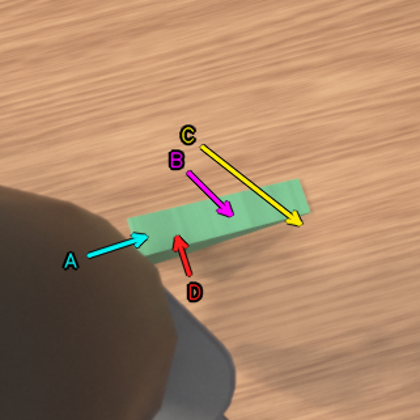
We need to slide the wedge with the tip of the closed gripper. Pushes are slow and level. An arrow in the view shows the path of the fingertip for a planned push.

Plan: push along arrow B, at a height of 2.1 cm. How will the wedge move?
It slides, and turns clockwise by about 25° (seen from above).
